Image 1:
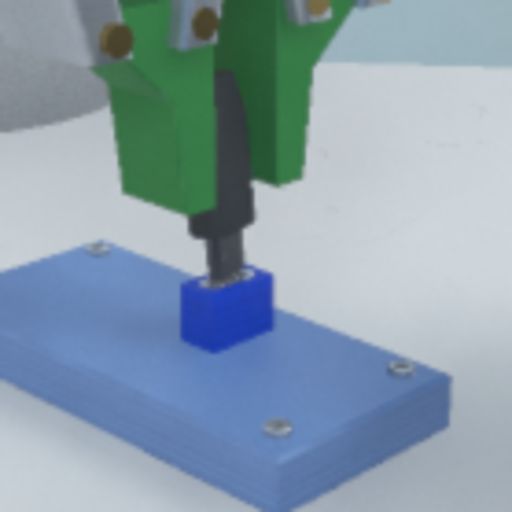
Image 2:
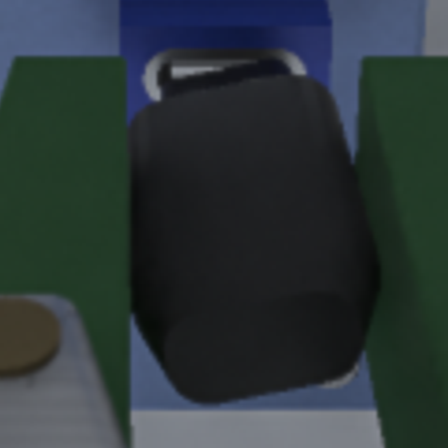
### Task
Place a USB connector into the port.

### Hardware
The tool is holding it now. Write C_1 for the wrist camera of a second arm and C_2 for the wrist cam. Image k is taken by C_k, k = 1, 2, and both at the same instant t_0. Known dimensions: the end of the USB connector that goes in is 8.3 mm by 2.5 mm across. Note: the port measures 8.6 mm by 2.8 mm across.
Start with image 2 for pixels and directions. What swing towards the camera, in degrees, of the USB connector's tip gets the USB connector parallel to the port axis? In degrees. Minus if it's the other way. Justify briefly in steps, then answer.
Tip at (226, 84)
30 mm back along its center line: (263, 345)
If it were straight, that would be at (262, 412)
The difference has a component of 63.5 px towards the camera
At about 17.7 px/mm, that's 63.5 / 17.7 = 3.6 mm
Its tail end leans asin(3.6 / 30) = 7° that way, so its tip points away from the camera
=> 7
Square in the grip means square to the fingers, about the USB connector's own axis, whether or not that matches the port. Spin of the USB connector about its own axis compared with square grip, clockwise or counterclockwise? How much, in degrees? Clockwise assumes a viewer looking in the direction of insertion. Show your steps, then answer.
Across its tip, its midline runs from (161, 98) to (291, 71)
Square in the fingers, that would run from (159, 84) to (292, 84)
So it's rolled about 12° counterclockwise
=> Counterclockwise, 12 degrees
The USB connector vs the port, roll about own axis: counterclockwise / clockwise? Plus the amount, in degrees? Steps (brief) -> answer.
Across its tip, its midline runs from (161, 98) to (291, 71)
Matched to the port, that would run from (159, 84) to (292, 84)
So it's rolled about 12° counterclockwise
=> Counterclockwise, 12 degrees
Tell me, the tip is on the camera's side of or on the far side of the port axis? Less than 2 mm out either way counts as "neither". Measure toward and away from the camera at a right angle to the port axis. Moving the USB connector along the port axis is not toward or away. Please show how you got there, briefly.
Image 2: tip at (226, 84), port at (225, 78)
Image 1: tip at (227, 273), port at (227, 278)
Let g be the gap along the axis, d the offset away from image 2's camera, and s the offset to the right in image 2
s ≈ 0.0 mm
In image 2 it looks 0.4 mm out along the axis: 0.5 g + 0.86 d = 0.4
In image 1 it looks 0.8 mm out along the axis: 0.93 g - 0.24 d + 0.29 s = 0.8
Solving: g = 0.9 mm, d = 0.0 mm
=> neither
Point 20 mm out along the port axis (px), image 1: (226, 153)
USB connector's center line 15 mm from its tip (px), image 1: (217, 178)
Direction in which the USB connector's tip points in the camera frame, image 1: [0.06, 0.93, 0.36]
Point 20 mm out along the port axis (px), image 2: (246, 272)
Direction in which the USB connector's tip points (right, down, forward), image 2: [0.00, -0.23, 0.97]
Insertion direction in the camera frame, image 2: [0.00, -0.34, 0.94]
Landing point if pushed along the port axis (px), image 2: (225, 77)
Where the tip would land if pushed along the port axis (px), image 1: (227, 278)
